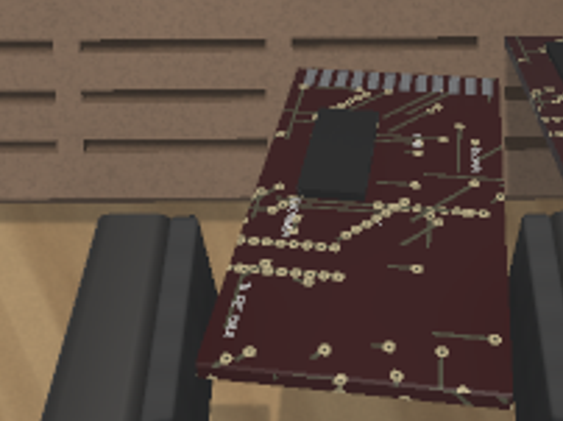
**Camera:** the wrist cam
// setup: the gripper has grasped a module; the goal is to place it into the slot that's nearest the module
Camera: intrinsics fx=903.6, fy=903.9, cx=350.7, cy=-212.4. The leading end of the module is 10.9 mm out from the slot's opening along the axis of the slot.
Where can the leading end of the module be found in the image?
(397, 77)
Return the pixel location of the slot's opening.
(385, 44)
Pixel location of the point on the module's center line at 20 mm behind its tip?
(381, 182)
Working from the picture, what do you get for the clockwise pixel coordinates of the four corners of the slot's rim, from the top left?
(291, 38), (478, 36), (478, 50), (292, 51)
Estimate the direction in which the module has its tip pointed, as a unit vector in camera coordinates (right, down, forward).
[0.13, -0.25, 0.96]
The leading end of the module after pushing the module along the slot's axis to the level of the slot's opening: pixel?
(393, 45)
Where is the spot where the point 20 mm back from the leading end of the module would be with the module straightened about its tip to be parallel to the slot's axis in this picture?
(406, 156)
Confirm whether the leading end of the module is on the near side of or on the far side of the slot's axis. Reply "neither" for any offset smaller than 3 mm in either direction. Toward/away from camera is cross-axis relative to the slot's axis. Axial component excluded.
neither
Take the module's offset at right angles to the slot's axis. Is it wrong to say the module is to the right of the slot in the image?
No
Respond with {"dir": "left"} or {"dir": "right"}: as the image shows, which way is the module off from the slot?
{"dir": "right"}
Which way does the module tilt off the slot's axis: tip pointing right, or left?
Right
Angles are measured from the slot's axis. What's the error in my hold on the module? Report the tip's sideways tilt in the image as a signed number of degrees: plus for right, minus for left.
8°
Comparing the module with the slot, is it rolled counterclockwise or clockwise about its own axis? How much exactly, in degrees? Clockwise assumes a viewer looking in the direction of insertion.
0 deg
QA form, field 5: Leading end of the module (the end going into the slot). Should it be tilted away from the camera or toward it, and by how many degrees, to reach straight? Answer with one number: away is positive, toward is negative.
8°
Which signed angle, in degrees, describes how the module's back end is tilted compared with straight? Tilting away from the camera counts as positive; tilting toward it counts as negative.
+8°
